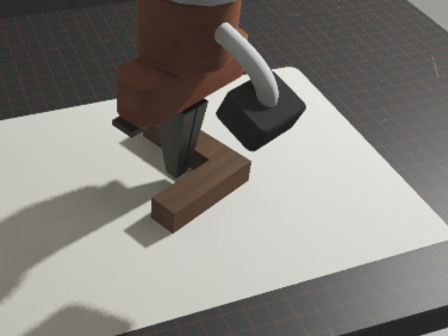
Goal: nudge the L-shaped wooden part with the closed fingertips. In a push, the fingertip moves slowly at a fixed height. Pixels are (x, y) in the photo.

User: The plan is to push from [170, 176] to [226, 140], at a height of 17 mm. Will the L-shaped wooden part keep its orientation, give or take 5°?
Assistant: Yes
